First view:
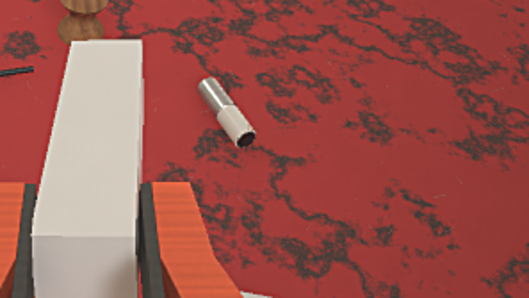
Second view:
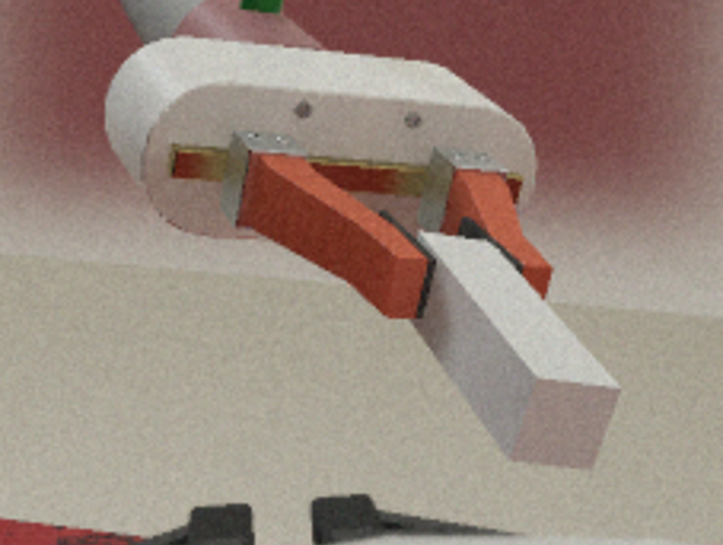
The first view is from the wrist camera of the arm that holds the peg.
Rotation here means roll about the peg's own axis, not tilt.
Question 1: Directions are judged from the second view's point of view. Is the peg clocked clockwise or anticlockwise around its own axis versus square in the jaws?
clockwise
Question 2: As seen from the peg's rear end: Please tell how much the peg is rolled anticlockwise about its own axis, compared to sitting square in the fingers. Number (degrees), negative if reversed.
3
